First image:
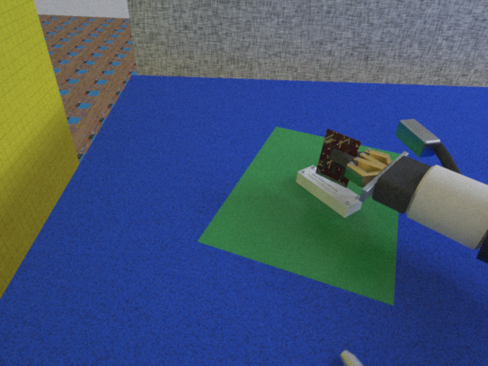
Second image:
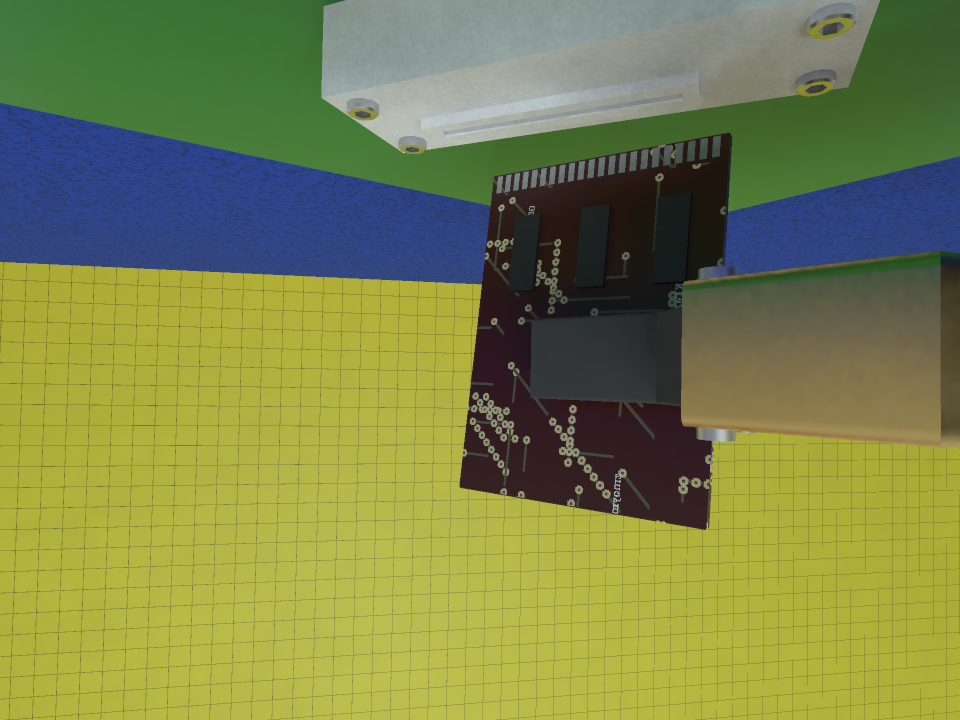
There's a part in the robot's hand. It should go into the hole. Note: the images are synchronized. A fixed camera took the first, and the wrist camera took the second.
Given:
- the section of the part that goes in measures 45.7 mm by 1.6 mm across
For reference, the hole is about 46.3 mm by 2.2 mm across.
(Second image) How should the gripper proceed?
Swing the part's rear end 4° to the right and 7° further from the camera, pivoting on its leading end. Turn it 11° clockwise, as seen from its rear end. Shift the part 8.7 mm to the left and 1.8 mm further from the camera. Then push it straight in.
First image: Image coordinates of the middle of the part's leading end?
[330, 180]
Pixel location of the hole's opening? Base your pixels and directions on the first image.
[324, 182]
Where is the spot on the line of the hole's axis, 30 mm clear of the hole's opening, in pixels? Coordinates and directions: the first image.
[328, 163]
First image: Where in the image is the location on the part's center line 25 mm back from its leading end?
[335, 163]
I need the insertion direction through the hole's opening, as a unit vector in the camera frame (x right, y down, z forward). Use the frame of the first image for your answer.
[-0.05, 0.79, 0.61]
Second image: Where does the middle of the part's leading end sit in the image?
[599, 158]
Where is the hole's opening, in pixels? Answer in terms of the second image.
[553, 117]
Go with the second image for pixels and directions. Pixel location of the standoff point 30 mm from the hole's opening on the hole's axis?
[550, 274]
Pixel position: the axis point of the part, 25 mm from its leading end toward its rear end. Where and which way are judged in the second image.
[588, 290]
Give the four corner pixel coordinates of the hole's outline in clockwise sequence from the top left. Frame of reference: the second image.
[441, 132], [680, 94], [681, 99], [446, 136]
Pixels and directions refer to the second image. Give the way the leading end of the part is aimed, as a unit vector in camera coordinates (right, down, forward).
[0.11, -0.99, 0.13]
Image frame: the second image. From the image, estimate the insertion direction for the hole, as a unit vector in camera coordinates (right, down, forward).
[0.02, -1.00, 0.03]
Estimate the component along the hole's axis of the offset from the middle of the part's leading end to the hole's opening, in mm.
8.8
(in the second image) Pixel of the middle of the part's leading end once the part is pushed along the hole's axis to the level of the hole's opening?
[600, 110]
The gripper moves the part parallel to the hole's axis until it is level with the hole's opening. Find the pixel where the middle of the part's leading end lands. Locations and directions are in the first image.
[329, 185]
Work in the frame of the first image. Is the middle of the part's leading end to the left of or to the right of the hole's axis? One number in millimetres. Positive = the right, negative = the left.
7.0
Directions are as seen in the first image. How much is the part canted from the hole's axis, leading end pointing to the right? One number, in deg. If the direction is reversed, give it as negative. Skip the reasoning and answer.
-2
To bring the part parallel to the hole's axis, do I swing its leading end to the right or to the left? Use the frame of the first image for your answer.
right
